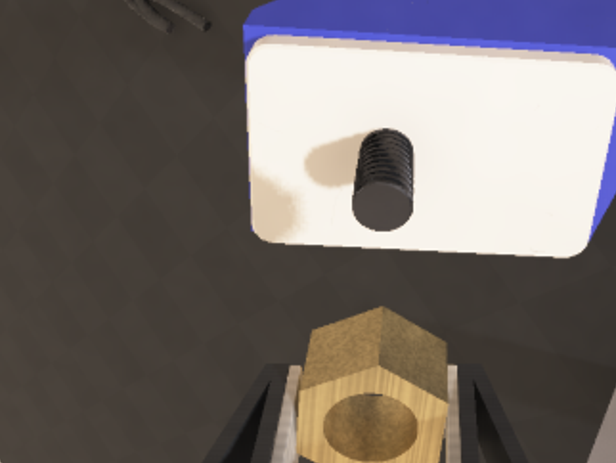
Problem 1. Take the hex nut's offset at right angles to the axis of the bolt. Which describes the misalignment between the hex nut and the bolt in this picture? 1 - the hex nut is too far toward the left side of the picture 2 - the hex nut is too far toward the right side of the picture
2

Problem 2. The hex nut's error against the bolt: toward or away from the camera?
Away

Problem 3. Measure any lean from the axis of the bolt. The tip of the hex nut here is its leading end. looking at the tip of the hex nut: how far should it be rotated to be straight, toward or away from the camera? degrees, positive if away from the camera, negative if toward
-3°

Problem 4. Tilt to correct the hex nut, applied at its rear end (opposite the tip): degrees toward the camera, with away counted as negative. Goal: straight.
-3°
